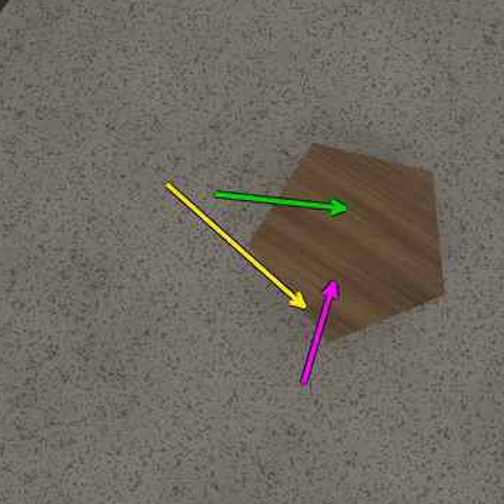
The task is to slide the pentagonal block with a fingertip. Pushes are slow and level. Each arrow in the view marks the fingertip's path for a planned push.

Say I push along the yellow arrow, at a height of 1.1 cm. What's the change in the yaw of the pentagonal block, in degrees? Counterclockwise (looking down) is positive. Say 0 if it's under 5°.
43
